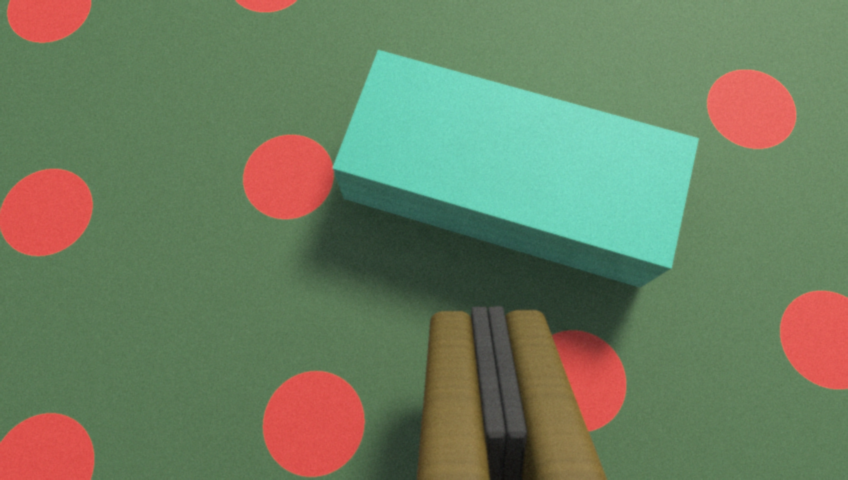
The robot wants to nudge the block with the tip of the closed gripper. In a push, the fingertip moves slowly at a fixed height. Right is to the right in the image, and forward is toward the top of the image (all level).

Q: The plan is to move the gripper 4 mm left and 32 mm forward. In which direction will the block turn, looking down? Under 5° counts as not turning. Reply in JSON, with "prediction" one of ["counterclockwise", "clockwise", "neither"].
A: {"prediction": "clockwise"}
